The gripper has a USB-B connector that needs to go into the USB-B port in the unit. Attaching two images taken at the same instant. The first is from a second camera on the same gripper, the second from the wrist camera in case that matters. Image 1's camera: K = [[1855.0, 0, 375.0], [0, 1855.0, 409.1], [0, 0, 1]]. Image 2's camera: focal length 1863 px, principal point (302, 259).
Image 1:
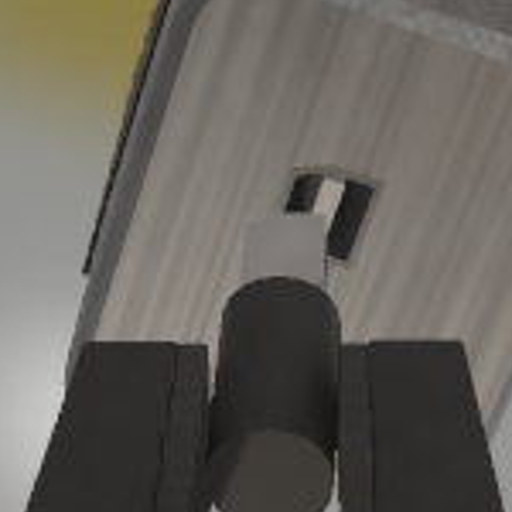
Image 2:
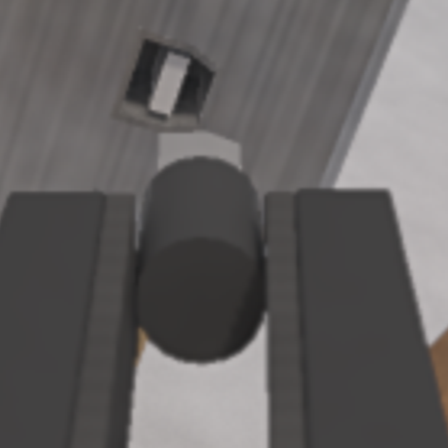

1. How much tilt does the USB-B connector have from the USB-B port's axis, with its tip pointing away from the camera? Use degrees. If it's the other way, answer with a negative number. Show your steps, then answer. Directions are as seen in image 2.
If it were straight, the USB-B connector would be seen about 27° from end-on
It's seen about 17° from end-on
Its tail end leans 27 - 17 = 10° closer to the camera, so its tip points farther from the camera
Answer: 10
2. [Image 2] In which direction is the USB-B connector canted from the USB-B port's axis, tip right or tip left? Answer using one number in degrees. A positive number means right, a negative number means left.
-1
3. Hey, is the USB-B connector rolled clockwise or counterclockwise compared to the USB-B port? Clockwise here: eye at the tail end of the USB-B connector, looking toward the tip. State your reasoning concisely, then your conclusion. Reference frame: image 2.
Across its tip, its midline runs from (161, 173) to (239, 172)
Matched to the USB-B port, that would run from (163, 161) to (237, 184)
So it's rolled about 19° counterclockwise
Answer: Counterclockwise
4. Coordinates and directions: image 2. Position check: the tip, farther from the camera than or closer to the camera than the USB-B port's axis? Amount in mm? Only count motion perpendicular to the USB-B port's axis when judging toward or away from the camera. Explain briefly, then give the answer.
Image 2: tip at (200, 172), USB-B port at (169, 87)
Image 1: tip at (287, 248), USB-B port at (324, 213)
Let g be the gap along the axis, d the offset away from image 2's camera, and s the offset to the right in image 2
s ≈ 3.6 mm
In image 2 it looks 7.6 mm out along the axis: 0.41 g + 0.91 d - 0.02 s = 7.6
In image 1 it looks 3.2 mm out along the axis: 0.39 g - 0.92 d - 0.08 s = 3.2
Solving: g = 14.0 mm, d = 2.1 mm
Answer: 2.1 mm farther
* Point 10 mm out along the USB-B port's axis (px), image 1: (324, 255)
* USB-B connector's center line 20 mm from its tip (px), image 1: (277, 380)
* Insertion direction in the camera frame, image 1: [-0.03, -0.49, 0.87]
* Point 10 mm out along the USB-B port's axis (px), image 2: (165, 130)
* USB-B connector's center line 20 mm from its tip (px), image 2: (201, 244)
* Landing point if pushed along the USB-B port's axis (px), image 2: (203, 110)
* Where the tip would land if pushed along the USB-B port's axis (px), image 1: (289, 190)
